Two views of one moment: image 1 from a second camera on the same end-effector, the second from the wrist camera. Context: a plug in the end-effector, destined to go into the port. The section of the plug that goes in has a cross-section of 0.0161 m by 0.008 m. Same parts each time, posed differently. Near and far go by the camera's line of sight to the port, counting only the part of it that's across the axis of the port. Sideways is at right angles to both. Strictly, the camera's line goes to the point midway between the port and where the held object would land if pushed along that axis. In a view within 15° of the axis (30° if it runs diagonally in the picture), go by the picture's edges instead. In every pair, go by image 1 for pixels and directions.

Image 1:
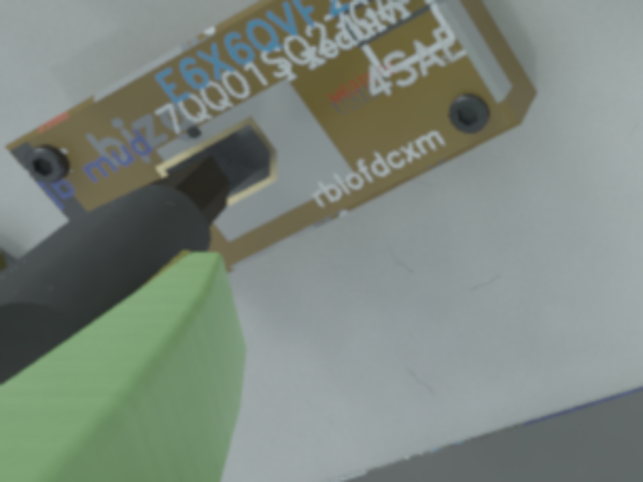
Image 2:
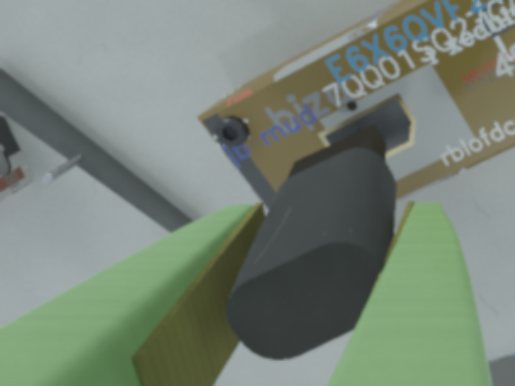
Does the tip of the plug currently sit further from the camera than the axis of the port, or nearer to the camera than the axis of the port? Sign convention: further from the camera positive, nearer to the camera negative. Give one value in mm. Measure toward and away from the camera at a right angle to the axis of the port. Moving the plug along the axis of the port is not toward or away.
3.5
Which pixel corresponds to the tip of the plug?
(177, 199)
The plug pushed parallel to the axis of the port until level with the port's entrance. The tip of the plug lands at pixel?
(205, 178)

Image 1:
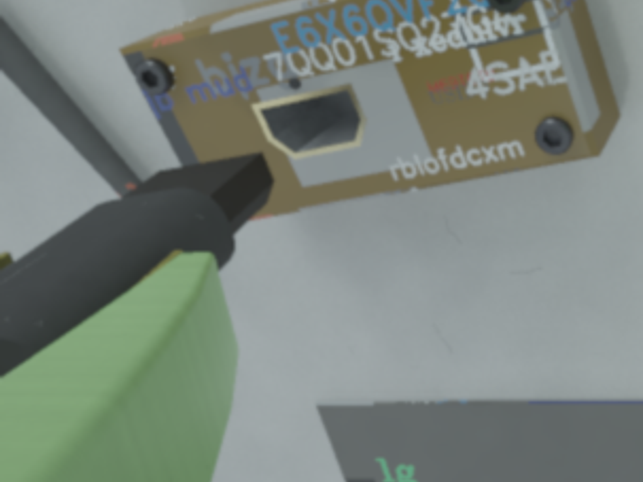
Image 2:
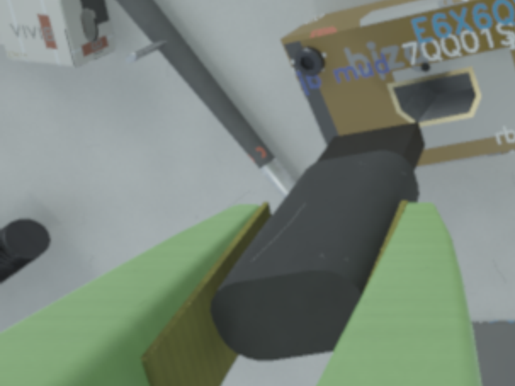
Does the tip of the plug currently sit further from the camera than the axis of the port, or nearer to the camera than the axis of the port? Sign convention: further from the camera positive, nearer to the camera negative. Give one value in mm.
6.5
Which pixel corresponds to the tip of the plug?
(222, 184)
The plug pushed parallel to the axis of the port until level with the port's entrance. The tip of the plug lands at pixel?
(285, 139)
